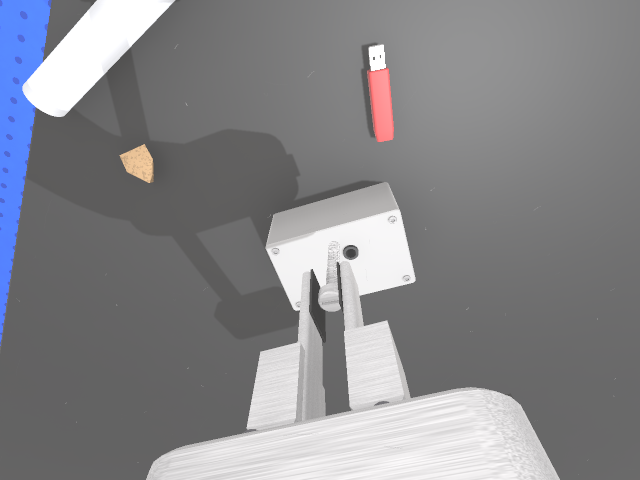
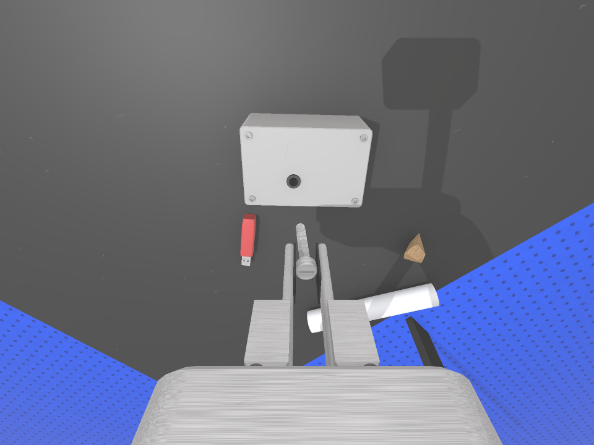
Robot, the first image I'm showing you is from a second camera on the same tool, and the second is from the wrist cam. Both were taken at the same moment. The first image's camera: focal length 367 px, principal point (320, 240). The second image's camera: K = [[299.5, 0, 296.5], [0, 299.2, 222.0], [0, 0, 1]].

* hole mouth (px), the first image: (350, 253)
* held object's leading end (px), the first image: (334, 245)
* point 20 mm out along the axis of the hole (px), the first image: (353, 272)
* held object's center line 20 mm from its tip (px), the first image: (333, 267)
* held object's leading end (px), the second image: (300, 227)
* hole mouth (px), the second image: (293, 182)
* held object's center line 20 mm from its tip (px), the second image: (302, 244)
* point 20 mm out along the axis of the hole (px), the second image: (293, 194)
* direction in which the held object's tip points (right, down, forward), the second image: [-0.06, -0.51, 0.86]
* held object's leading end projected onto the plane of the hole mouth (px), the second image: (300, 210)
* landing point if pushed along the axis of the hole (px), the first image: (332, 225)
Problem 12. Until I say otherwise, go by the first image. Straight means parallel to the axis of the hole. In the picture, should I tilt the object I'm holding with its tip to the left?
Yes
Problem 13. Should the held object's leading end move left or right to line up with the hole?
right
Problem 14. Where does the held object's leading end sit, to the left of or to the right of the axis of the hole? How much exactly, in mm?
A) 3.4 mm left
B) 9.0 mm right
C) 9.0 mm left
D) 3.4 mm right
C
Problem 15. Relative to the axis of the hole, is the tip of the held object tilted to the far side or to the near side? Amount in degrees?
1° to the near side
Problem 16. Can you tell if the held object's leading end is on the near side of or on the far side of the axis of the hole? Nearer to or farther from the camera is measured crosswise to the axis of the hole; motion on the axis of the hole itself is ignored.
near side
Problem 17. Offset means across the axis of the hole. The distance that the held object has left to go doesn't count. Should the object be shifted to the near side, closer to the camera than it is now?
No
